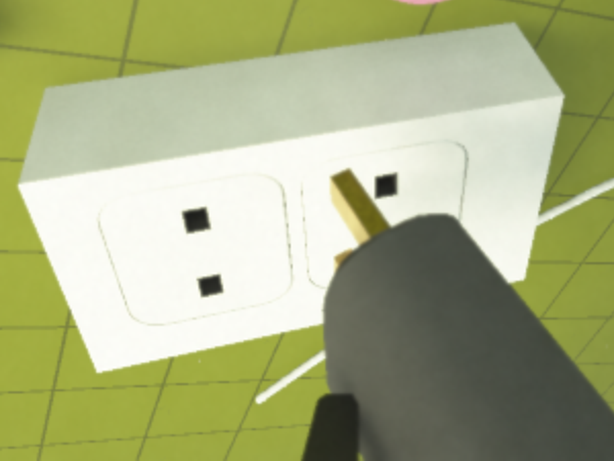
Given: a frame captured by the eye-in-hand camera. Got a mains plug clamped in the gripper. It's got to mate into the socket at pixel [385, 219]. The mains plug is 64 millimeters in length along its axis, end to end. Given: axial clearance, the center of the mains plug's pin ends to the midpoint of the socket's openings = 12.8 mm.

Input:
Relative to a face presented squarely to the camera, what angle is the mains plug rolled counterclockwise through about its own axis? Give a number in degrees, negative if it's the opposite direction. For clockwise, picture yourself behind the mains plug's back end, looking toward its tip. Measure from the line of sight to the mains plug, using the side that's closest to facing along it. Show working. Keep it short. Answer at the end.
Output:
Across its tip, its midline runs from [330, 228] to [349, 218]
Square to the camera, that would run from [331, 230] to [349, 216]
So it's rolled about 18° clockwise
=> -18
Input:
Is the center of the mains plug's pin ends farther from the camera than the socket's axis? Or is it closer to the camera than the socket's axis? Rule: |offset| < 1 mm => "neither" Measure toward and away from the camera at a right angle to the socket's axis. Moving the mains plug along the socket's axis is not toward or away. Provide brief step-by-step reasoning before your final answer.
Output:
Tip at [340, 223], socket at [385, 219]
Gap along the axis ≈ 12.8 mm
Pushed straight in, it lands at [328, 168]
Its miss has a component of 64.5 px closer to the camera
Scale that way ≈ 3.1 px/mm
Offset = 64.5 / 3.1 = 20.8 mm
=> Closer
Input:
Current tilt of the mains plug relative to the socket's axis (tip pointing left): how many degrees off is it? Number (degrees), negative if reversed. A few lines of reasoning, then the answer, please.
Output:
Tip at [340, 223]
30 mm back along its center line: [434, 373]
If it were straight, that would be at [378, 398]
The difference has a component of 61.4 px right
At about 6.88 px/mm, that's 61.4 / 6.88 = 8.9 mm
Its back end leans asin(8.9 / 30) = 17° that way, so its tip points left
=> 17
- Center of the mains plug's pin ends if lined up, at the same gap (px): [400, 272]
